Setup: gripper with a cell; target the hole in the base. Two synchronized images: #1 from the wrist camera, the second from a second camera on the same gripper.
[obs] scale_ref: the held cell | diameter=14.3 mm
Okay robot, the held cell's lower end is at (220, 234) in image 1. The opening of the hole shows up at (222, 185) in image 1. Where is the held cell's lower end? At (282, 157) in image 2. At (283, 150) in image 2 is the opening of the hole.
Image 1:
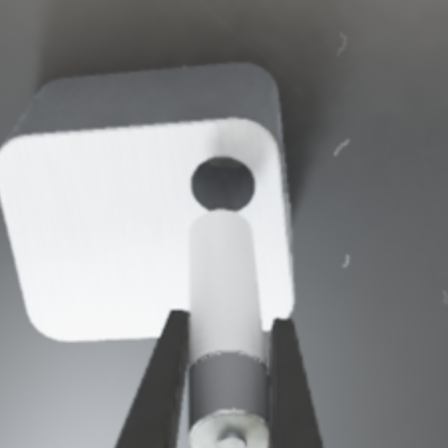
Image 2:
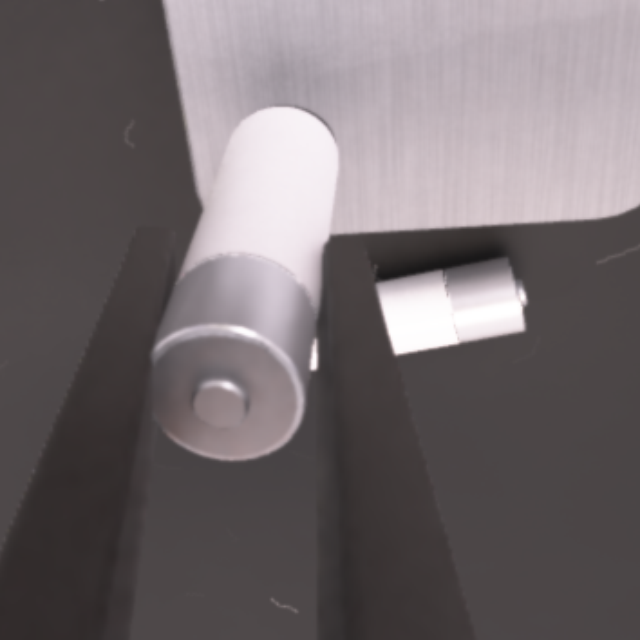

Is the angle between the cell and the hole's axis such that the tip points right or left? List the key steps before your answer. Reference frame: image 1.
Tip at (220, 234)
50 mm back along its center line: (231, 439)
If it were straight, that would be at (202, 400)
The difference has a component of 33.7 px right
At about 6.12 px/mm, that's 33.7 / 6.12 = 5.5 mm
Its tail end leans asin(5.5 / 50) = 6° that way, so its tip points left
Answer: left
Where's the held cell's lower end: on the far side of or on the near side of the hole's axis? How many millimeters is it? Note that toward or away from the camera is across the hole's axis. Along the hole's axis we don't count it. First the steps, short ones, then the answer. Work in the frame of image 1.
Image 1: tip at (220, 234), hole at (222, 185)
Image 2: tip at (282, 157), hole at (283, 150)
Let g be the gap along the axis, d the offset away from image 1's camera, and s the offset to the right in image 1
s ≈ 0.6 mm
In image 1 it looks 10.5 mm out along the axis: 0.48 g + 0.88 d = 10.5
In image 2 it looks 0.9 mm out along the axis: 0.56 g - 0.82 d - 0.08 s = 0.9
Solving: g = 10.7 mm, d = 6.1 mm
Answer: 6.1 mm to the far side
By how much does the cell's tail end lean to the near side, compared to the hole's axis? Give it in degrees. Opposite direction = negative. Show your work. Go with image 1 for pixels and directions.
Tip at (220, 234)
50 mm back along its center line: (231, 439)
If it were straight, that would be at (202, 400)
The difference has a component of 39.7 px to the far side
At about 4.74 px/mm, that's 39.7 / 4.74 = 8.4 mm
Its tail end leans asin(8.4 / 50) = 10° that way, so its tip points to the near side
Answer: -10
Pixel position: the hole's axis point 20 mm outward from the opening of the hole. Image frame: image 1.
(217, 232)
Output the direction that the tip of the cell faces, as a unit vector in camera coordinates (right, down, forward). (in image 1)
[-0.01, -0.53, 0.85]
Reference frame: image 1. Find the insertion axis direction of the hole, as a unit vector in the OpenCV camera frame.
[0.09, -0.37, 0.92]
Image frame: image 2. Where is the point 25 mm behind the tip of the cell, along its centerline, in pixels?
(258, 253)
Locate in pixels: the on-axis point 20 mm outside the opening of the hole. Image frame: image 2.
(280, 241)
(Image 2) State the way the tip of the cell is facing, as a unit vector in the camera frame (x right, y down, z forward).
[0.19, -0.45, 0.87]
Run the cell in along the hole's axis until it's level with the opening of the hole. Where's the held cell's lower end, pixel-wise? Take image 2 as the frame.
(283, 113)
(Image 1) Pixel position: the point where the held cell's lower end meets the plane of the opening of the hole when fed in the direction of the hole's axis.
(223, 209)
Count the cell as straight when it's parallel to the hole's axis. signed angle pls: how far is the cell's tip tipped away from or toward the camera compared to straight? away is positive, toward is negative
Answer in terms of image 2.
+10°
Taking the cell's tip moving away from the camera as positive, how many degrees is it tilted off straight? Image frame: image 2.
10°
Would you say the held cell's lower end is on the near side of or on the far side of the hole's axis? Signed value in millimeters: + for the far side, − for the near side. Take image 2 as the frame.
-6.2
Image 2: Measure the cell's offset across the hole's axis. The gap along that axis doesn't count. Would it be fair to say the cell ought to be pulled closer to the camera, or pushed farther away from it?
pushed
